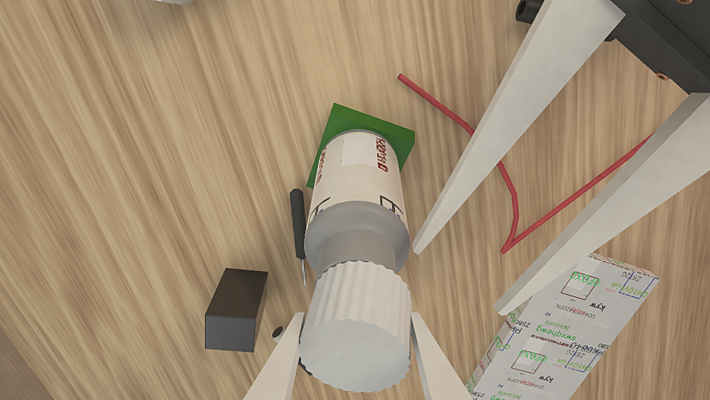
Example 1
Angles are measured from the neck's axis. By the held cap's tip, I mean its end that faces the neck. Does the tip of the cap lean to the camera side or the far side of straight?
It leans to the far side, by 1.9°.
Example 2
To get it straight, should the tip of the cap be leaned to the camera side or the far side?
Lean it 1.9° to the camera side.
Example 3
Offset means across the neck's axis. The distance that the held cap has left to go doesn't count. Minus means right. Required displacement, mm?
2.5 mm
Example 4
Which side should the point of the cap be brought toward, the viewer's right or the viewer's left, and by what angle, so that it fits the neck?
The viewer's left, 6.6°
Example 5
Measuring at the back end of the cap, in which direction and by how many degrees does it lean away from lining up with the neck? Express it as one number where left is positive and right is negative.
+6.6°
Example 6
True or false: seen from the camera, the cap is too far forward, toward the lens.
False
